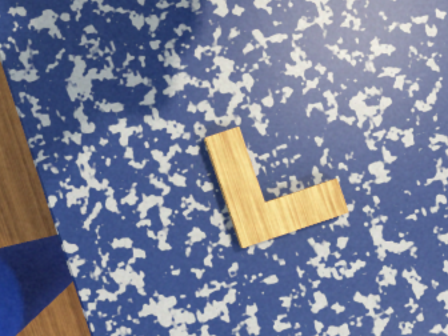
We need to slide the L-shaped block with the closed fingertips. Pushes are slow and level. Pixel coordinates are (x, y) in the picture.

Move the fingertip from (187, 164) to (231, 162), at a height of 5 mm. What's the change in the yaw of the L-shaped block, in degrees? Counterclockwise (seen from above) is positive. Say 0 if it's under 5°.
-17
